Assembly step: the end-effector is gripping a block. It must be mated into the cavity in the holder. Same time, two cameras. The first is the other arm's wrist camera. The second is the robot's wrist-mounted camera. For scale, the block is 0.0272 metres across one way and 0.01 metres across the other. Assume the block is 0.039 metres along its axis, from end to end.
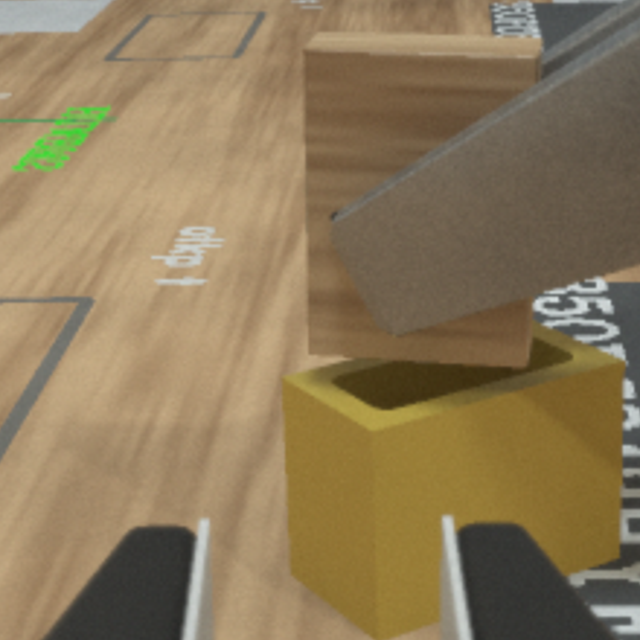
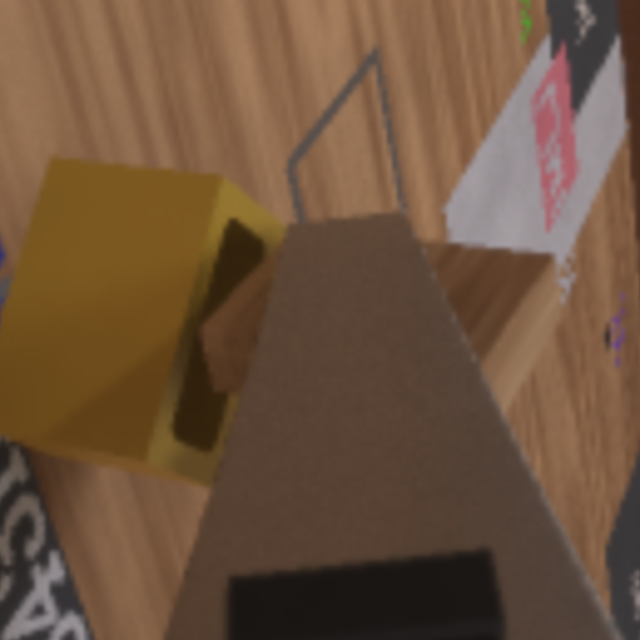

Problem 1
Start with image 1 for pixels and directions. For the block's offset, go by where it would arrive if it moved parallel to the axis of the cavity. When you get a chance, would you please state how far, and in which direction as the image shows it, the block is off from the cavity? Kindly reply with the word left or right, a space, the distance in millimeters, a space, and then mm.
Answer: left 4.1 mm

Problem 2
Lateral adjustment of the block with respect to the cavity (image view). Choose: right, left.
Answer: Right

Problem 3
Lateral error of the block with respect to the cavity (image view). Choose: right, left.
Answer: Left

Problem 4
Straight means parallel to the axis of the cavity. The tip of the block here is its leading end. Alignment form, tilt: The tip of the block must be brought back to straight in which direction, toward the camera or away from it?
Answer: The tip must be brought back 2° toward the camera.

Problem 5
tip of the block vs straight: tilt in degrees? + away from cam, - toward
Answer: +2°

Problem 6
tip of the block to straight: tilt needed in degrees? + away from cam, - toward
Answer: -2°

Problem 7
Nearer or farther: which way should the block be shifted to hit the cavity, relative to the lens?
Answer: Farther

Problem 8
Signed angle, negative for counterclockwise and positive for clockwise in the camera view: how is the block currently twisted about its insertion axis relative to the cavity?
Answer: 42°

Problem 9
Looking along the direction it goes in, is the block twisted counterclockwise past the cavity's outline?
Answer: No.

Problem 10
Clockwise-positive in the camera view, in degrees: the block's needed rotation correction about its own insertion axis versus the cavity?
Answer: -42°
